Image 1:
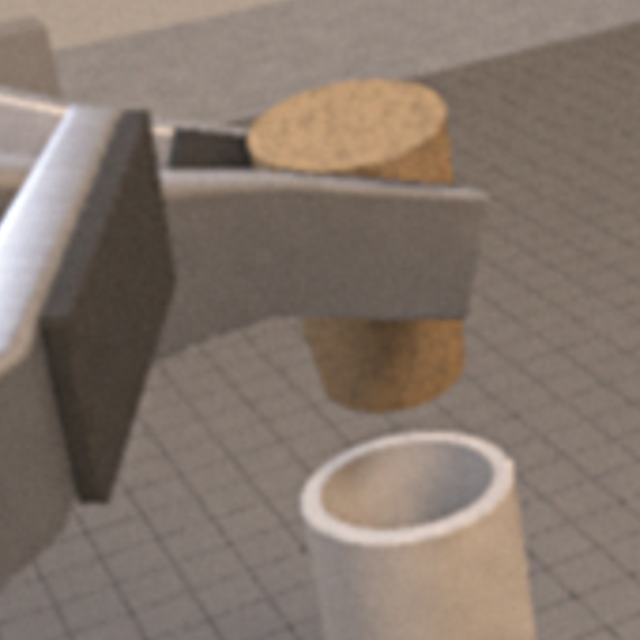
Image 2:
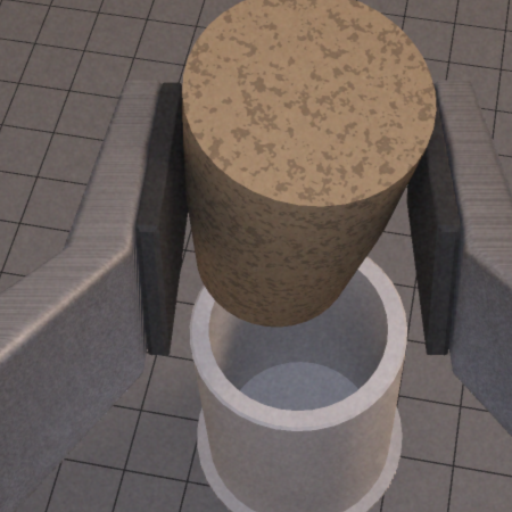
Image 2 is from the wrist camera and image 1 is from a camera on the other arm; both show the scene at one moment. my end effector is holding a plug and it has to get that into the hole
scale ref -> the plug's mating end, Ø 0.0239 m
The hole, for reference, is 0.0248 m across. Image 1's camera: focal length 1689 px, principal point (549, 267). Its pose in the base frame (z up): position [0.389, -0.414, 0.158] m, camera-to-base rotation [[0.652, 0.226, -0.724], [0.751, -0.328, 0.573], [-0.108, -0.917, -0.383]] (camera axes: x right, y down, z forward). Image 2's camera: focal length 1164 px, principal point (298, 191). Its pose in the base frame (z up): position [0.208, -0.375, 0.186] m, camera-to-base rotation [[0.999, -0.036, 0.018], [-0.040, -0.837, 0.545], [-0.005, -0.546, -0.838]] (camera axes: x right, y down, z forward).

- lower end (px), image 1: (393, 370)
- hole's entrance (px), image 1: (407, 483)
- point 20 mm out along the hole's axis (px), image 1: (386, 355)
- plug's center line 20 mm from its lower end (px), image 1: (370, 247)
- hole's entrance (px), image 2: (298, 326)
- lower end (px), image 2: (273, 253)
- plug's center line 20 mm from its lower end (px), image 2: (290, 180)
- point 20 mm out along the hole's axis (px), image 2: (297, 254)
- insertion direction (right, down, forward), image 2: [0.00, 0.55, 0.84]
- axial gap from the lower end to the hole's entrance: 15.8 mm
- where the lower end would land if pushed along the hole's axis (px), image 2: (276, 310)
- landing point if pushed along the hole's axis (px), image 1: (409, 469)
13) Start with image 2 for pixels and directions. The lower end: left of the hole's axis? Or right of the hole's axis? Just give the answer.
left
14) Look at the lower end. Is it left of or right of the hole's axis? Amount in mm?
3.0 mm left
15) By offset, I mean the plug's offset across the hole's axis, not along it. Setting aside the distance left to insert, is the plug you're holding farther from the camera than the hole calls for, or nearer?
Farther
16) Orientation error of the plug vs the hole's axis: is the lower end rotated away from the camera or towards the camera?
away
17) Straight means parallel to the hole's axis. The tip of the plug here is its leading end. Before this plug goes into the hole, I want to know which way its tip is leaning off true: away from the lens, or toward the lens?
Away from the lens
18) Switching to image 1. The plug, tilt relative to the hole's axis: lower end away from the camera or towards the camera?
away
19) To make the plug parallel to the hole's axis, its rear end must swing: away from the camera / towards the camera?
away
